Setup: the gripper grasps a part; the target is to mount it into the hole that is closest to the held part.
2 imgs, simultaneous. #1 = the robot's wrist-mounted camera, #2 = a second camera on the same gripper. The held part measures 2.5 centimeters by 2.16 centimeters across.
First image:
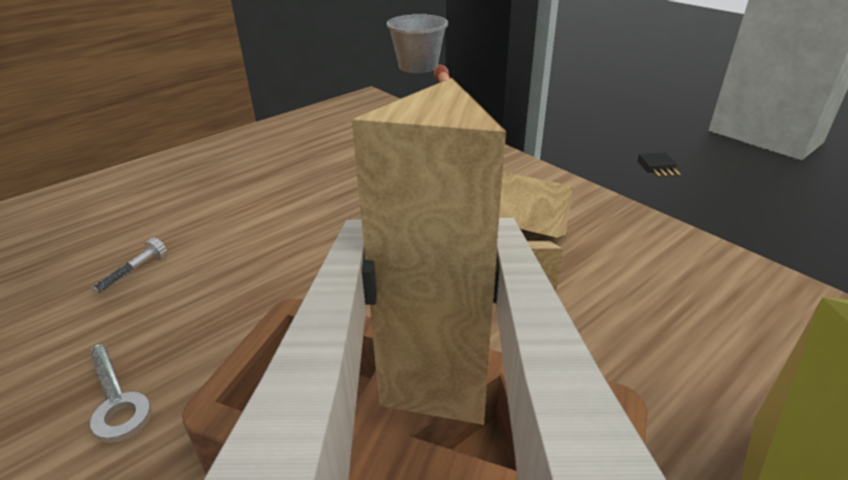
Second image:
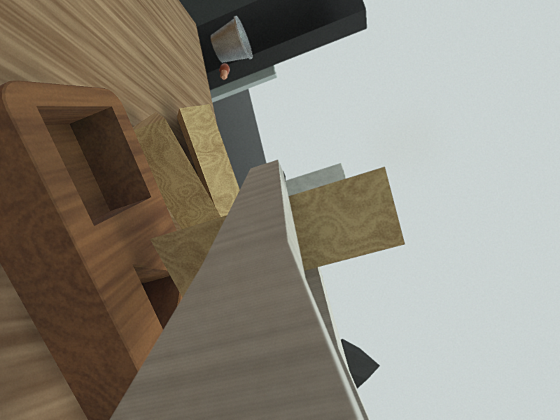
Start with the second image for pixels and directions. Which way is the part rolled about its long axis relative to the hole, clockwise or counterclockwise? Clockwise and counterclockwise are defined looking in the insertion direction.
Counterclockwise
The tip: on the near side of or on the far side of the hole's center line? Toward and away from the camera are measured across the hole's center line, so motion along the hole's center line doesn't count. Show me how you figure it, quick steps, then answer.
The second image: tip at [175, 259], hole at [165, 293]
The first image: tip at [437, 390], hole at [481, 425]
Let g be the gap along the axis, d the offset away from the second image's camera, and s the offset downward in the second image
s ≈ -10.3 mm
In the second image it looks 5.6 mm out along the axis: 0.85 g + 0.53 d + 0.02 s = 5.6
In the first image it looks -11.5 mm across the axis (right is positive): 0.52 d + 0.85 s = -11.5
Solving: g = 10.1 mm, d = -5.3 mm
Answer: Near side
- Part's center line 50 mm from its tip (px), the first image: [436, 221]
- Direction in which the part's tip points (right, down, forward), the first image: [0.02, 0.81, 0.58]
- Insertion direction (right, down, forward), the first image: [0.02, 0.81, 0.58]
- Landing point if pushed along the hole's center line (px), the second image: [150, 267]
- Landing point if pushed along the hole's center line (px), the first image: [437, 416]
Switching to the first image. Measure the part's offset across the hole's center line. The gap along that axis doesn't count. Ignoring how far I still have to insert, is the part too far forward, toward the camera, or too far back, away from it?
It's too far back.
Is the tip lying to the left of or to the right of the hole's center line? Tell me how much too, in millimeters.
Left, 11.4 mm
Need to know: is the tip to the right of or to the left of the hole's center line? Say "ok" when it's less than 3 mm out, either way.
Left
